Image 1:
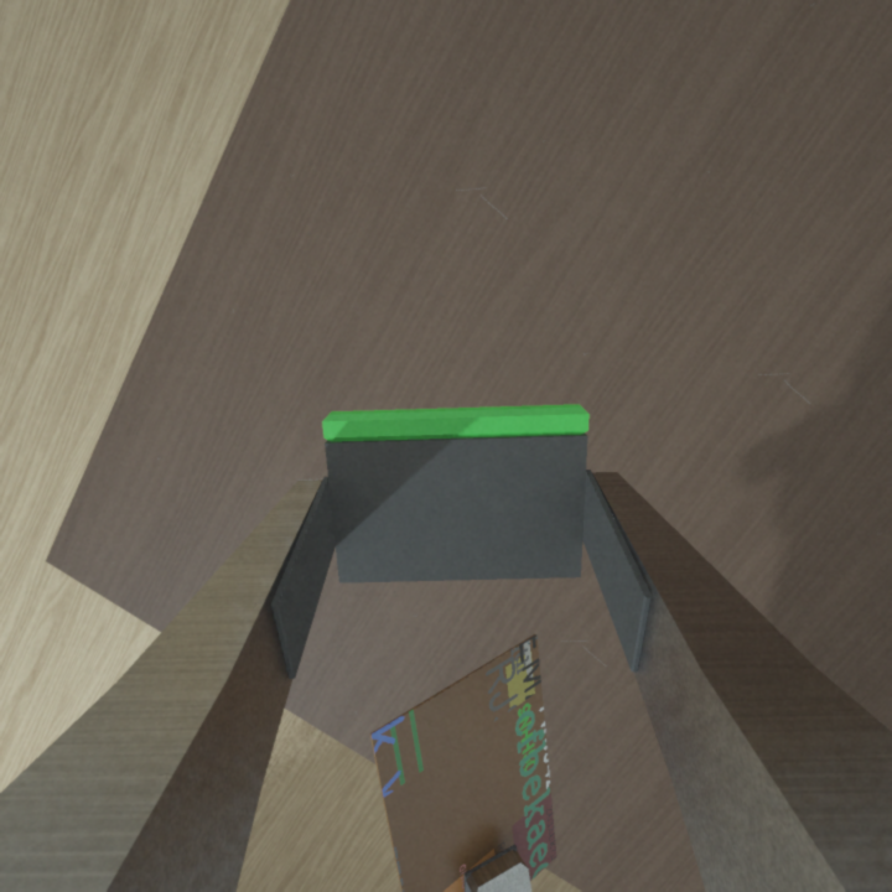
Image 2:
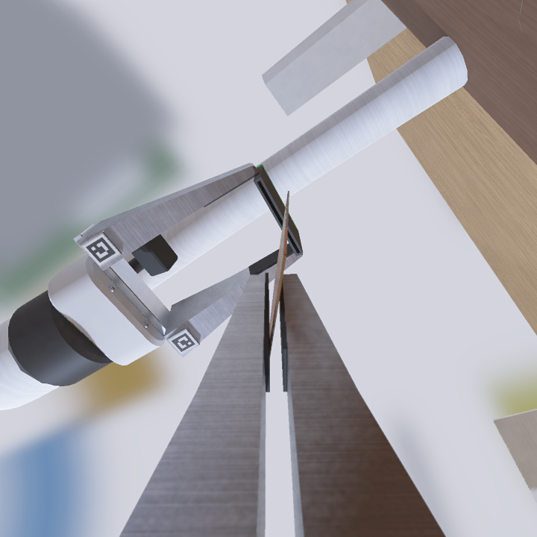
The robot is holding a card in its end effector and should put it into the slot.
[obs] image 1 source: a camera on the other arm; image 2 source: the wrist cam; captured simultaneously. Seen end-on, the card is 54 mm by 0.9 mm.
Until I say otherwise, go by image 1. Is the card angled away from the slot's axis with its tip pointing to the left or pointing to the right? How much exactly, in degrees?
left, 5°

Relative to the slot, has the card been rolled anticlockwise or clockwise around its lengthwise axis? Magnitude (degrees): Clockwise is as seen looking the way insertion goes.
clockwise, 36°

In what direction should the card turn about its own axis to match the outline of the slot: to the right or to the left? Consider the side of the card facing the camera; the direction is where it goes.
left

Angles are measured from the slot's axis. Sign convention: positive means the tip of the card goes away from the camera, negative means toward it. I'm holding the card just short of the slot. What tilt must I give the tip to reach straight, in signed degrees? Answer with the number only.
-2

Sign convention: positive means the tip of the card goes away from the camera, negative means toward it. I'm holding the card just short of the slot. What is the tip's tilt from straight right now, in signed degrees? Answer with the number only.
2

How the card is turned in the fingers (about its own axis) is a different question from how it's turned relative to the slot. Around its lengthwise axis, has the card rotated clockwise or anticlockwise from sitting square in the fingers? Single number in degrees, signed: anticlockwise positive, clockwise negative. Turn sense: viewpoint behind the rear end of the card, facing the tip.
-9
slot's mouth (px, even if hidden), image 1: (459, 574)
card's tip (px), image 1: (461, 678)
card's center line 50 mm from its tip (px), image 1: (481, 824)
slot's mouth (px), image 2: (279, 219)
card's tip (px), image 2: (281, 239)
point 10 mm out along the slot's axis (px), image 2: (280, 224)
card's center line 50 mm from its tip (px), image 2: (277, 280)
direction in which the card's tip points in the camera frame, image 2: [0.07, -0.43, 0.90]
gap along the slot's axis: 31.0 mm
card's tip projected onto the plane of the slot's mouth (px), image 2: (279, 219)
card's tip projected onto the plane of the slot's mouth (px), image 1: (458, 575)

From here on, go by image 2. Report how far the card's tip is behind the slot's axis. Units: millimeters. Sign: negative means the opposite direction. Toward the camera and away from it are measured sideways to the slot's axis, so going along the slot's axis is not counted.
+0.3
